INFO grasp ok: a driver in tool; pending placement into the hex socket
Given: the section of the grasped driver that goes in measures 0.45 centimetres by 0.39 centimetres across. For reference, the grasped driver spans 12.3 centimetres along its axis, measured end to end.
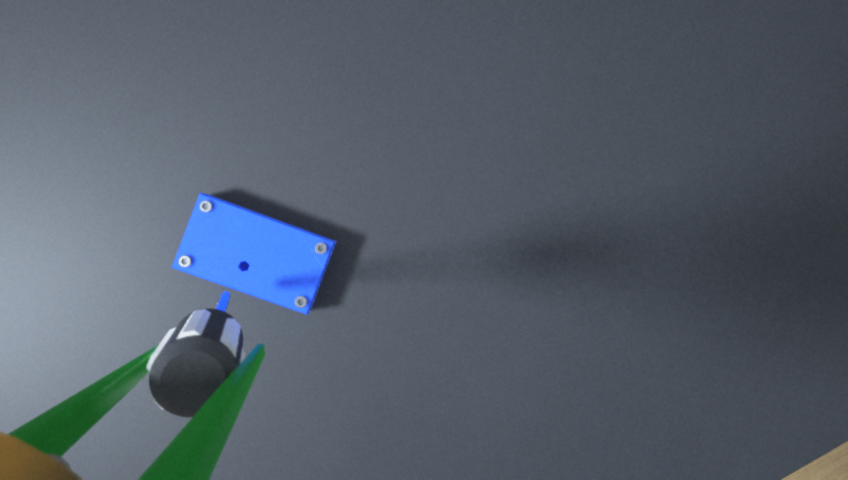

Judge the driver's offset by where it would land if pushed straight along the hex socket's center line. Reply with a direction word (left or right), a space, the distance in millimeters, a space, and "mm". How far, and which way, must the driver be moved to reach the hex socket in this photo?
right 4 mm
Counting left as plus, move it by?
-4 mm
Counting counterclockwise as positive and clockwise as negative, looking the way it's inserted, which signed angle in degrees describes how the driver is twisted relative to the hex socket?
21°
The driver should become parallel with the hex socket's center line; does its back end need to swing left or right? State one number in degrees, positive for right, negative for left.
-10
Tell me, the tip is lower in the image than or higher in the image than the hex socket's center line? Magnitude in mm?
lower, 12 mm
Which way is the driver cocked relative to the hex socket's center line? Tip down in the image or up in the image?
up
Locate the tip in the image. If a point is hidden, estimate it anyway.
[225, 295]
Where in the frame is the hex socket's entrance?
[244, 266]
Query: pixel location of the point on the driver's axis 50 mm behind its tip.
[216, 318]
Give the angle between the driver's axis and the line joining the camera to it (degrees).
11°
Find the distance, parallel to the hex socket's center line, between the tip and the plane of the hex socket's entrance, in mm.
Unclear from nearly end-on: about 2 to 32 mm. A look from the side would help.
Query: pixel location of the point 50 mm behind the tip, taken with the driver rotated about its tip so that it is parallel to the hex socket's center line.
[192, 311]
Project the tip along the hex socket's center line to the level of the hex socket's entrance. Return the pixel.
[236, 290]
